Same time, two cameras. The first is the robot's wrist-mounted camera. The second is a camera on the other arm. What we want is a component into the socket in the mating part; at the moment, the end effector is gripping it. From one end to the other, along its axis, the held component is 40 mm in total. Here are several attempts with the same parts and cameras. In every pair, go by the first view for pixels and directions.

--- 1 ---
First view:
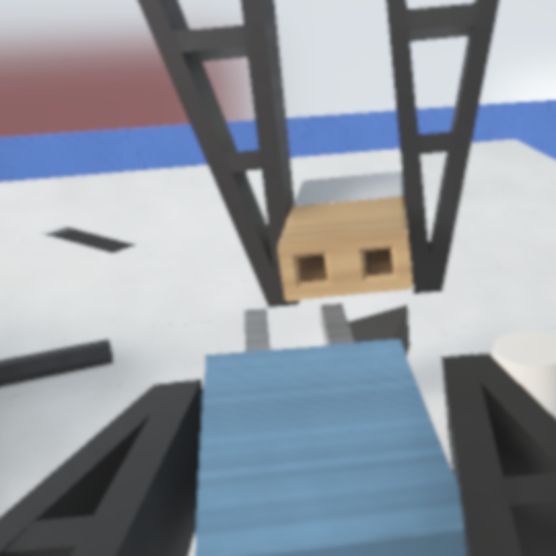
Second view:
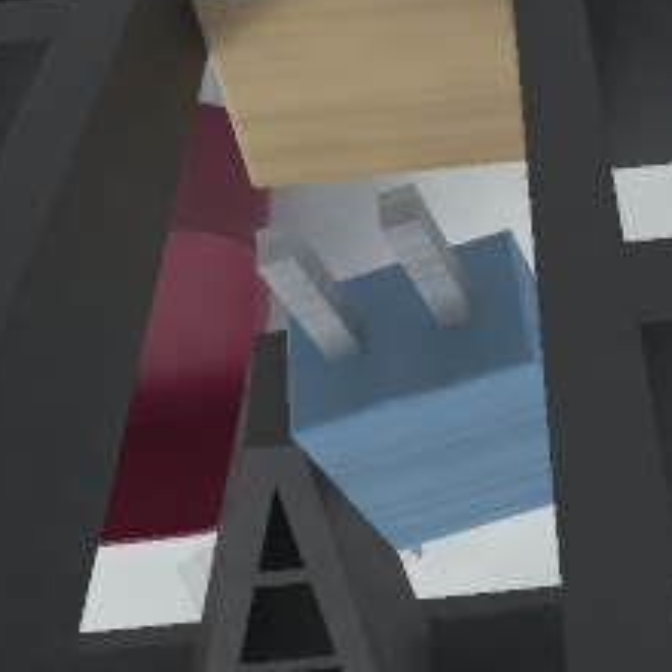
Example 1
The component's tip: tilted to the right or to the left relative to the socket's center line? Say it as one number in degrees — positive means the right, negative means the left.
-10
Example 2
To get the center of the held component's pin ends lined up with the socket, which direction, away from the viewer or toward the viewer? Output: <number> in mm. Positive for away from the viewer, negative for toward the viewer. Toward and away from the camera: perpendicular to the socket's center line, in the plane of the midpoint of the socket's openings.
-2.2

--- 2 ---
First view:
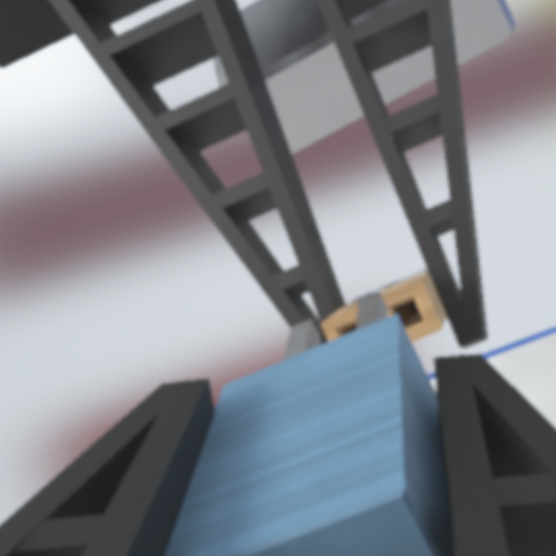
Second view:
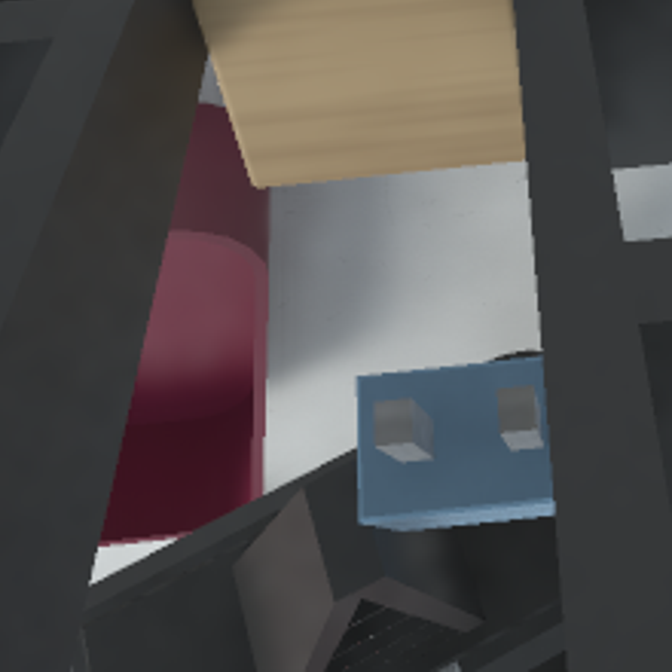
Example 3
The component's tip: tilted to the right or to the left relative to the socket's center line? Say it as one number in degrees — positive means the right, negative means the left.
-7
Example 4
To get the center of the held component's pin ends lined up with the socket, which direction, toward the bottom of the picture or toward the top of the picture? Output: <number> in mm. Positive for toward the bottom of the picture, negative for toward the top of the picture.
4.6

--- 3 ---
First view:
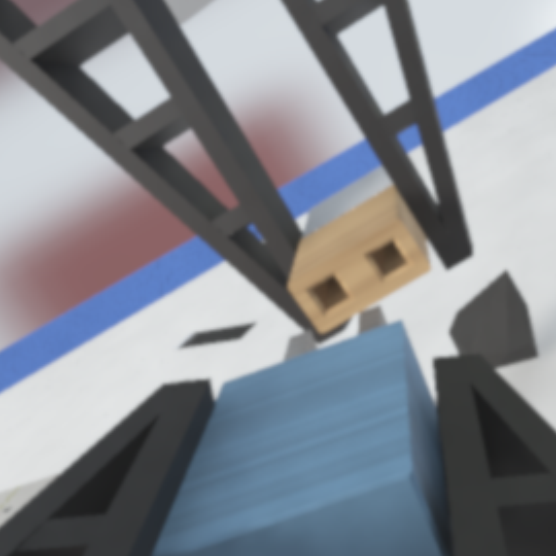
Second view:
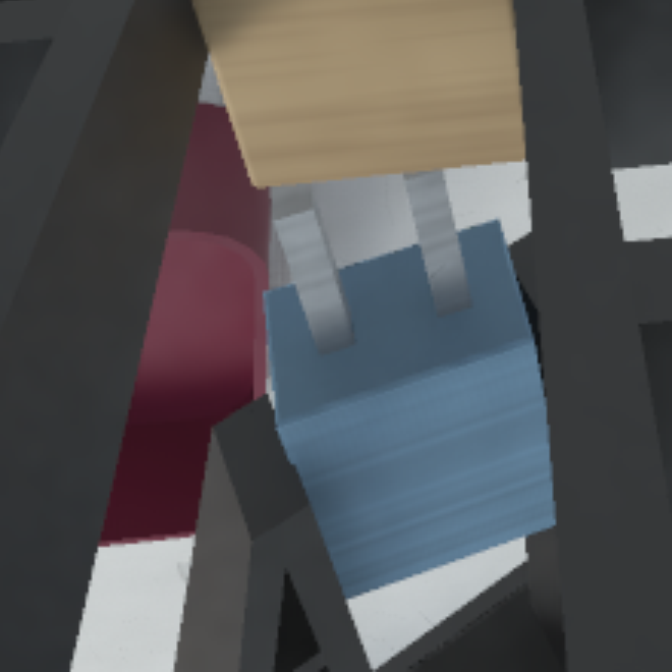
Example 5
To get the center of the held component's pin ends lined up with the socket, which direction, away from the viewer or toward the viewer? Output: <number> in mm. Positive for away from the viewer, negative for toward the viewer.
-3.2

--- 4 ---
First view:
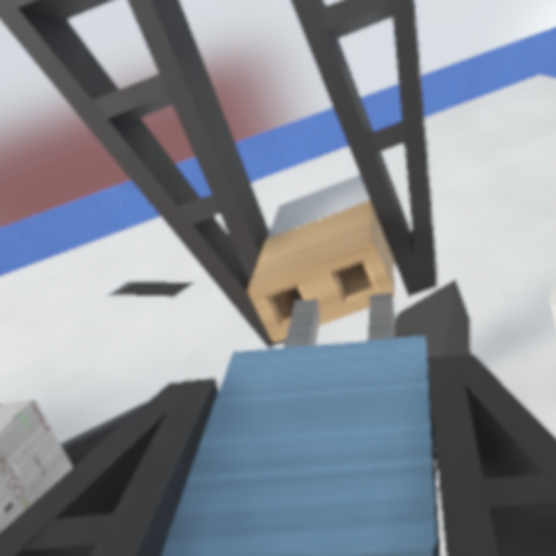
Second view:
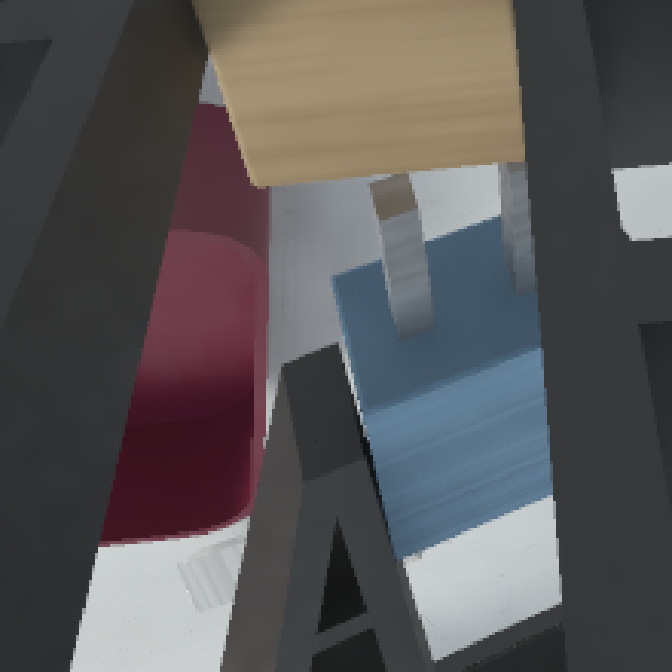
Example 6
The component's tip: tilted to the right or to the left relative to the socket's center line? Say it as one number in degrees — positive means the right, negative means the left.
1
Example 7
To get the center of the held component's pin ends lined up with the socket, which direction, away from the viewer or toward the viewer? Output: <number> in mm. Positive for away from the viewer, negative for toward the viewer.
1.6
